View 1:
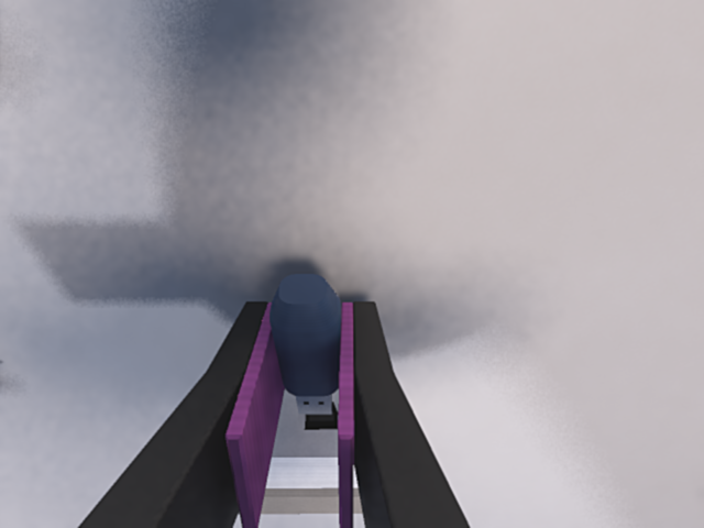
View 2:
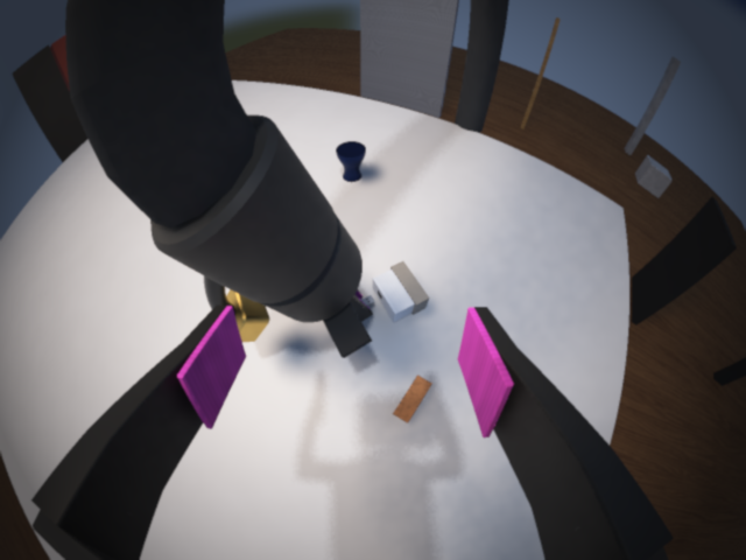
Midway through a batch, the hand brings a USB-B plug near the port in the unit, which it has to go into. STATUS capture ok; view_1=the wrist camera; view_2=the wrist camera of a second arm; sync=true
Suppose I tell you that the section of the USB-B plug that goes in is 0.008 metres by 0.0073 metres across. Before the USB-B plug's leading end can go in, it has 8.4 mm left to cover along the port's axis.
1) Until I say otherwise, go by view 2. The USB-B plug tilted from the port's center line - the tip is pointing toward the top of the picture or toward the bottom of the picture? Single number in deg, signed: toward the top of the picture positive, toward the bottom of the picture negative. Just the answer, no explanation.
0.0
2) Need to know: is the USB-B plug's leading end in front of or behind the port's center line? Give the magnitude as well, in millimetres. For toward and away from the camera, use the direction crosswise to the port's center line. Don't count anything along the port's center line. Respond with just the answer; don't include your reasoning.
1 mm in front
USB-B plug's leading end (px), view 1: [316, 400]
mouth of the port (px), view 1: [321, 415]
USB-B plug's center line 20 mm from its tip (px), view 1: [310, 355]
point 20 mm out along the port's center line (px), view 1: [317, 375]
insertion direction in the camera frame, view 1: [0.00, 0.71, 0.70]
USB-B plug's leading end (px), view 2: [372, 299]
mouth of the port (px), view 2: [379, 295]
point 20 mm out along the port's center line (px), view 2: [362, 303]
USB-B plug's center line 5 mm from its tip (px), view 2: [368, 301]
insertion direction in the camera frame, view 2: [0.88, -0.41, 0.25]
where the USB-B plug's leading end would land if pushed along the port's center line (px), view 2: [380, 296]
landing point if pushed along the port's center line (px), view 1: [317, 415]
